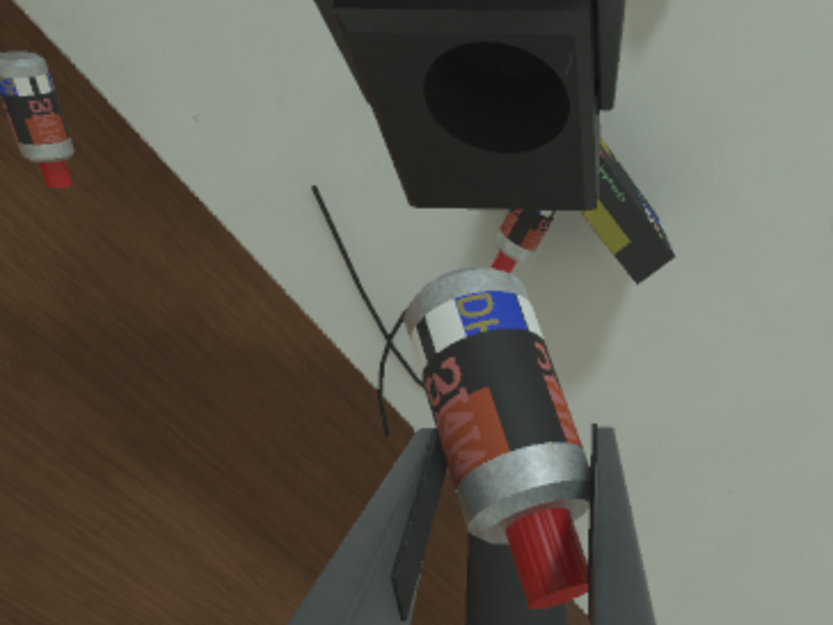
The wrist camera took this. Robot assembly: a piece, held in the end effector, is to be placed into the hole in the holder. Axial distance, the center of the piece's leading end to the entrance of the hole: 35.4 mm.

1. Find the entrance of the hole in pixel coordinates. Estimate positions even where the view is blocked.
(497,102)

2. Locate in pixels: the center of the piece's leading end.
(462,298)

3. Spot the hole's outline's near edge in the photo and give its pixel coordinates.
(503,43)

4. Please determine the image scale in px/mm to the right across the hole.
5.9

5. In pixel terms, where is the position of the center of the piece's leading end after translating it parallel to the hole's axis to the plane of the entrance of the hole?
(480,123)

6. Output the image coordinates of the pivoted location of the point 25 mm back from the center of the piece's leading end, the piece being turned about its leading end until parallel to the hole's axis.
(448,440)

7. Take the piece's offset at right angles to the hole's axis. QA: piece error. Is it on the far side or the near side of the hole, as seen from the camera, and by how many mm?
Far side, 5.6 mm

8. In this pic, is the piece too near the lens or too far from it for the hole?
Too far

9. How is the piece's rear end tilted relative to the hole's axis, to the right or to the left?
Right

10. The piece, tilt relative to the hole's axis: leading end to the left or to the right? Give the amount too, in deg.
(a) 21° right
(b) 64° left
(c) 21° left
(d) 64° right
c

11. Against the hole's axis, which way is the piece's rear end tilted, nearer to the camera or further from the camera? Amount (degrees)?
Nearer, 5°

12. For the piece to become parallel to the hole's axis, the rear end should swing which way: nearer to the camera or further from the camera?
Further

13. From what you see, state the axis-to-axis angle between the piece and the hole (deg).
21°

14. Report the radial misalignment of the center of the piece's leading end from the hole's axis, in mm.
6.2 mm
